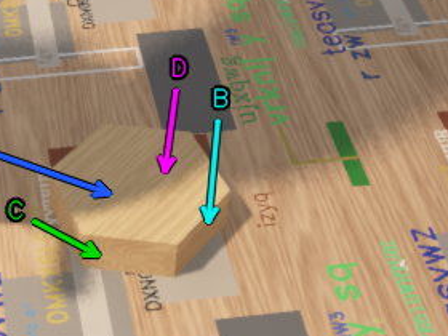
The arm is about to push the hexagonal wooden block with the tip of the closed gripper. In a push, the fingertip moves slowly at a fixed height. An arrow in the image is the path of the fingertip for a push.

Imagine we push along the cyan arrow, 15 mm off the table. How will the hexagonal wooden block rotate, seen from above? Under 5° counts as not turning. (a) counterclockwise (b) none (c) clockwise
c
